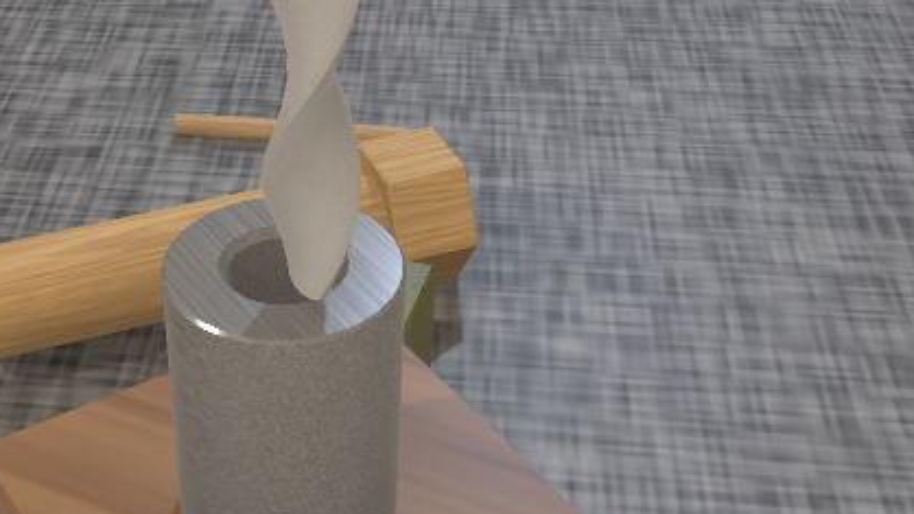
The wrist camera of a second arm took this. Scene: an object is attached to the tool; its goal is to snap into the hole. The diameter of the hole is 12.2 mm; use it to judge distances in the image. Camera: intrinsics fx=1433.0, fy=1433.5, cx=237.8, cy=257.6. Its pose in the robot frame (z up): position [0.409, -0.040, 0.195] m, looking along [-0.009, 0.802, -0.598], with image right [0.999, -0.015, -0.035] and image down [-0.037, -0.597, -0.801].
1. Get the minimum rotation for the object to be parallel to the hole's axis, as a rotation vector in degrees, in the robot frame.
[0, 0, 0]

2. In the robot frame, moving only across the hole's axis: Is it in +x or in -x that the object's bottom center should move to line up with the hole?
-x

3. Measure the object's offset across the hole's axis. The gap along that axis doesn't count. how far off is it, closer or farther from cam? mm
closer, 4.5 mm

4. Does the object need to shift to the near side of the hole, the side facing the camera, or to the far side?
far

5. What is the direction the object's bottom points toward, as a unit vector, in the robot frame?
[-0.01, -0.01, -1.00]

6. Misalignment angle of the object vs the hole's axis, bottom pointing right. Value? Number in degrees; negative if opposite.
-0.4

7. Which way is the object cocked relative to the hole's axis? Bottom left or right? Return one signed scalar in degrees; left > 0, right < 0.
+0.4

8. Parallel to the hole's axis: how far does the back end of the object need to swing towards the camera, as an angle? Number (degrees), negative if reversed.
+0.5

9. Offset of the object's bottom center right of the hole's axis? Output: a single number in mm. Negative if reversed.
+2.9

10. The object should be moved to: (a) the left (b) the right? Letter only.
a

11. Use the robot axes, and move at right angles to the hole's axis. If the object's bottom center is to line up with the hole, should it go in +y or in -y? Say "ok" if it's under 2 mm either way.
+y
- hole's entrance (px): [283, 263]
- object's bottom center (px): [310, 270]
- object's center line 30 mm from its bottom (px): [311, 10]
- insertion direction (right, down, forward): [0.04, 0.80, 0.60]
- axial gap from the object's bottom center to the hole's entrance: 2.3 mm
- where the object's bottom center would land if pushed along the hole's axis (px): [310, 288]
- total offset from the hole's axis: 5.3 mm
